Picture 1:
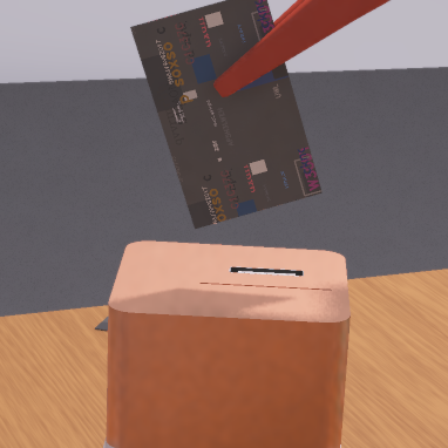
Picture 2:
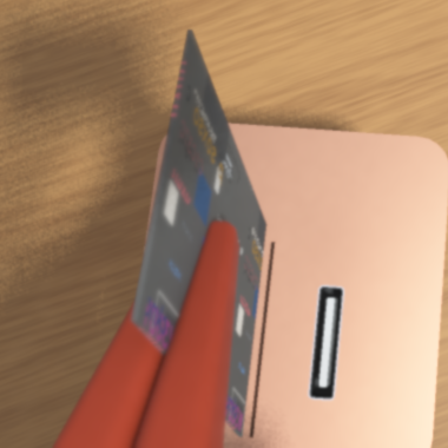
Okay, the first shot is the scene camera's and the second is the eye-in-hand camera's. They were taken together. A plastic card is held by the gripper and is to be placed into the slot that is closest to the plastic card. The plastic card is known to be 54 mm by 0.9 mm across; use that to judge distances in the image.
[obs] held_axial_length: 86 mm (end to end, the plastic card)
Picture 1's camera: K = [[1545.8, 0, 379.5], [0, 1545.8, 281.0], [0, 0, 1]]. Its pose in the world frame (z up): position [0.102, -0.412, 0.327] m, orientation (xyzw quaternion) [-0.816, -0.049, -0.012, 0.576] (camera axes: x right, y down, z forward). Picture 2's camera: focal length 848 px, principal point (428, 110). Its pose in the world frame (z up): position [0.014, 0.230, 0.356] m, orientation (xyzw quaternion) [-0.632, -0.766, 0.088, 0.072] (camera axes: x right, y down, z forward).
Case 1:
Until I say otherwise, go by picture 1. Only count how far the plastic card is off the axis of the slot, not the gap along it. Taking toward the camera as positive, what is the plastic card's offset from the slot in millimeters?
-3.4 mm
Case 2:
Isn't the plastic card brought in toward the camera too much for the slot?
No
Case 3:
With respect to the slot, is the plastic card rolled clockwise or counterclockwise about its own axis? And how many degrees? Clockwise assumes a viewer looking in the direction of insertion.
counterclockwise, 4°
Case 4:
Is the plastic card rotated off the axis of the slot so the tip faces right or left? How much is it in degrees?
right, 19°
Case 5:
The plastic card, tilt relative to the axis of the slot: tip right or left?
right
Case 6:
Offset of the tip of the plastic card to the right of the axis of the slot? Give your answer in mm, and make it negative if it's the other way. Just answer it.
-4.6
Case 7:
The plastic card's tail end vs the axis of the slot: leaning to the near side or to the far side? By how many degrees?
near side, 1°
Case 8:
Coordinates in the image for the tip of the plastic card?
(258, 210)
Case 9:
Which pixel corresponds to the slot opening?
(266, 286)
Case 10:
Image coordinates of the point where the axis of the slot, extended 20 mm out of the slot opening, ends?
(268, 240)
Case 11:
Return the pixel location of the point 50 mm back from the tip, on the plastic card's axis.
(223, 95)
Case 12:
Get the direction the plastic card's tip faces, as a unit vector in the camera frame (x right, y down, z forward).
[0.25, 0.90, 0.36]
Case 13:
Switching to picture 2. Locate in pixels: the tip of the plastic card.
(253, 323)
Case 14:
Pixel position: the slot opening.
(262, 337)
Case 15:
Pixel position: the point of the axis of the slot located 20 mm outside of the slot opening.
(247, 339)
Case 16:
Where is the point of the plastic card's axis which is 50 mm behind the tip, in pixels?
(211, 245)
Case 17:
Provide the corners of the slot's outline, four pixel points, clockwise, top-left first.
(270, 245), (274, 245), (253, 433), (249, 433)
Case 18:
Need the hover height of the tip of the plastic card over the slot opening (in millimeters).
31.4 mm
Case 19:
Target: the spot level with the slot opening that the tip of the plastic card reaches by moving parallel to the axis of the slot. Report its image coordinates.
(275, 321)
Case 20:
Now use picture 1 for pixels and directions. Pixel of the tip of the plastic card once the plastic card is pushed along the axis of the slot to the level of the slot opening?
(254, 283)
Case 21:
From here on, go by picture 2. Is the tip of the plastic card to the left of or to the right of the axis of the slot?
right
